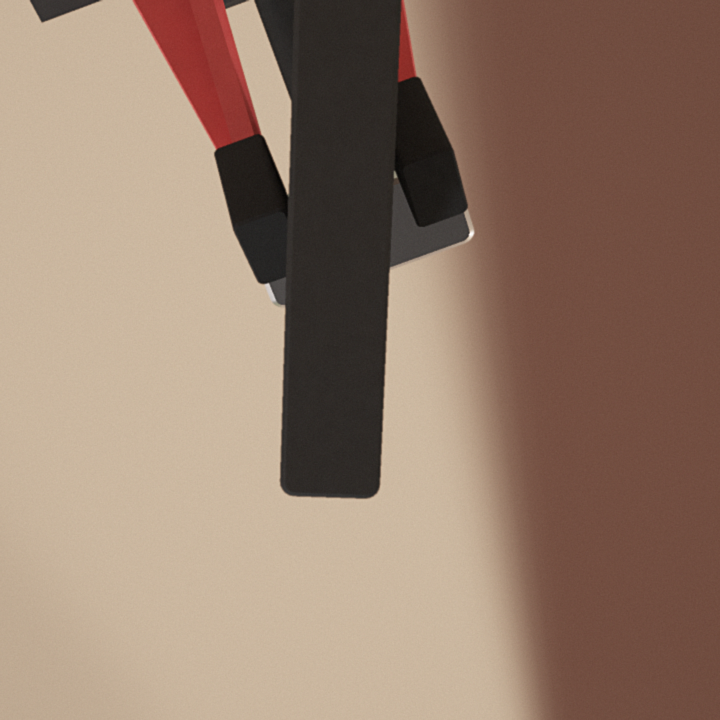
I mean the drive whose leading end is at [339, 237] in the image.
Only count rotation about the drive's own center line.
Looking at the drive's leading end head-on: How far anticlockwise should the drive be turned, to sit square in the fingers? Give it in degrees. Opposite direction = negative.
22.1
